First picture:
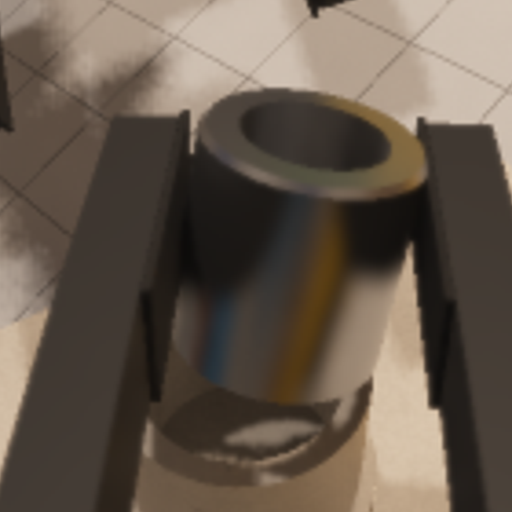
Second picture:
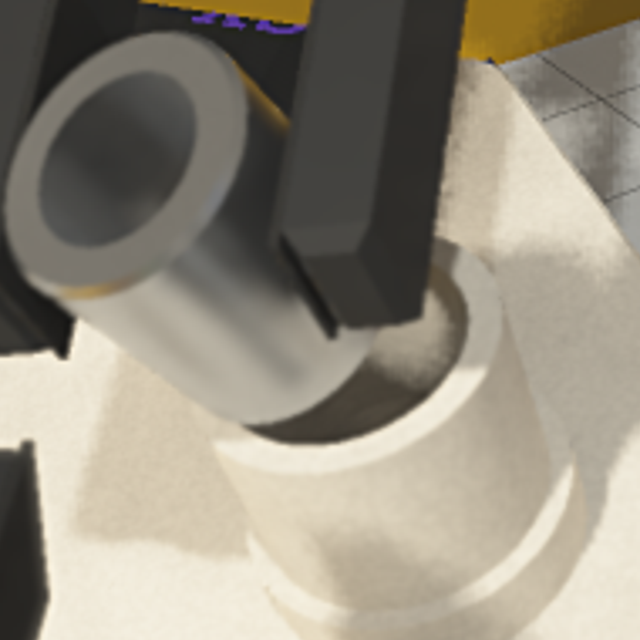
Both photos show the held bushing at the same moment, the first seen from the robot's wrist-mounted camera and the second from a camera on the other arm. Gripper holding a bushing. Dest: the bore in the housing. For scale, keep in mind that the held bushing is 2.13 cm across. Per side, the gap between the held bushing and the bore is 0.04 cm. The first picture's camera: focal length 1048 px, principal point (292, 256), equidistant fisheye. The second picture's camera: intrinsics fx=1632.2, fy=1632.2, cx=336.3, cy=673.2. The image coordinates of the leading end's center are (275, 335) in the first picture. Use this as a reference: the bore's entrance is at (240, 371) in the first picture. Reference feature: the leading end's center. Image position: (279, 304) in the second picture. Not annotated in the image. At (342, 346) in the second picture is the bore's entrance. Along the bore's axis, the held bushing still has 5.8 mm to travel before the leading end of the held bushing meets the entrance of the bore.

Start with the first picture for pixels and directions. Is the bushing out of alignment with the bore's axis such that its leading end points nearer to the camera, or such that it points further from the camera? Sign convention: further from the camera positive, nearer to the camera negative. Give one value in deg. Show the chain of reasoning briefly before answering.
If it were straight, the bushing would be seen about 37° from end-on
It's seen about 54° from end-on
Its tail end leans 54 - 37 = 17° further from the camera, so its leading end points nearer to the camera
Final answer: -17
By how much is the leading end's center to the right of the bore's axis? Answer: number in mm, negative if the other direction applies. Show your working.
Leading end at (275, 335), bore at (240, 371)
Gap along the axis ≈ 5.8 mm
Pushed straight in, it lands at (275, 368)
Its miss has a component of 34.6 px to the right
Scale that way ≈ 9.55 px/mm
Offset = 34.6 / 9.55 = 3.6 mm
Final answer: 3.6
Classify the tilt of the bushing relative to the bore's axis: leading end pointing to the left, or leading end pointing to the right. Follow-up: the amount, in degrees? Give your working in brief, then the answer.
Leading end at (275, 335)
20 mm back along its center line: (311, 158)
If it were straight, that would be at (275, 194)
The difference has a component of 37.8 px to the right
At about 11.3 px/mm, that's 37.8 / 11.3 = 3.3 mm
Its tail end leans asin(3.3 / 20) = 9° that way, so its leading end points to the left
Final answer: 9° left
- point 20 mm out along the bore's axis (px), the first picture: (235, 242)
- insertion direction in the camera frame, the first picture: [-0.01, 0.66, 0.75]
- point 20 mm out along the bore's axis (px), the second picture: (261, 160)
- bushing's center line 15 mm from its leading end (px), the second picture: (175, 212)
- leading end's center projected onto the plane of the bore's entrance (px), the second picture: (302, 353)
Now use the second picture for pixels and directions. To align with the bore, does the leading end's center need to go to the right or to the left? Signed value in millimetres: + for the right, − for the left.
3.4
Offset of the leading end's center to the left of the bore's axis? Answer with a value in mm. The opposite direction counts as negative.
3.4
